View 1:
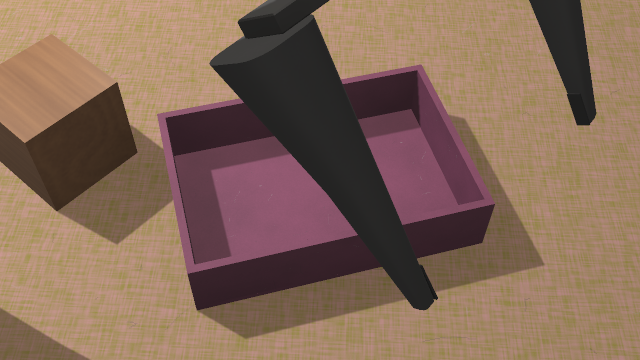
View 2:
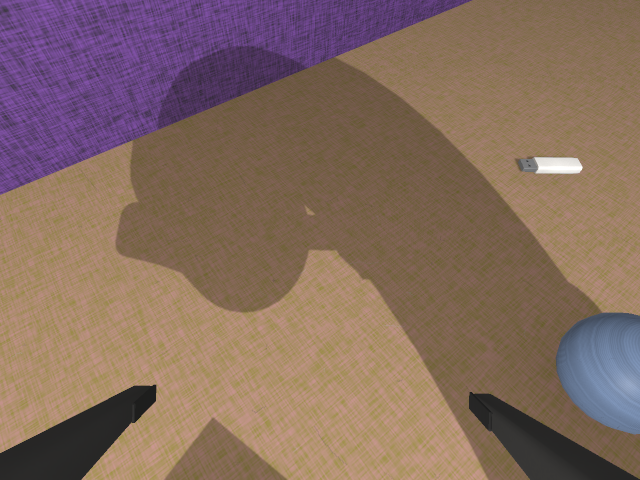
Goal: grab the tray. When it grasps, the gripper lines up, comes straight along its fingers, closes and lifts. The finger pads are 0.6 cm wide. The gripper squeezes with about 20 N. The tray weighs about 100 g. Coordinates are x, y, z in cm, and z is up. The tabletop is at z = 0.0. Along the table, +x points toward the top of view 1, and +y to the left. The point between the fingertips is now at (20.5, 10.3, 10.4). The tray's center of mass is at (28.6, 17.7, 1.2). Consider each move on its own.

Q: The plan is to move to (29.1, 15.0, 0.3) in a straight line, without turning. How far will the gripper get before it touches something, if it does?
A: About 9.7 cm

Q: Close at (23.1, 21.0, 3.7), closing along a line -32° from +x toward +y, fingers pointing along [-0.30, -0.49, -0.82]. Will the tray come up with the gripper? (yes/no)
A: no

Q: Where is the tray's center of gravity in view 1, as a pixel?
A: (317, 184)

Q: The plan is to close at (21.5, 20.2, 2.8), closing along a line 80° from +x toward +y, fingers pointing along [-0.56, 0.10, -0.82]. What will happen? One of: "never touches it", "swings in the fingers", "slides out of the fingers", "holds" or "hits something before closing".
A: slides out of the fingers

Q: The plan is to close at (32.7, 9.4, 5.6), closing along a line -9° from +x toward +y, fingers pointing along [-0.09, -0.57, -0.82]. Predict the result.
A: The fingers miss it, and close on air.

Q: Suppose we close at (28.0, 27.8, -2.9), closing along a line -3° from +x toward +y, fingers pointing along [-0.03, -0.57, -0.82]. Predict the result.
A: A finger hits the cube on the way in.

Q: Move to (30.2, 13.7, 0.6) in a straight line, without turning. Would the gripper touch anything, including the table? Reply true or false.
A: true
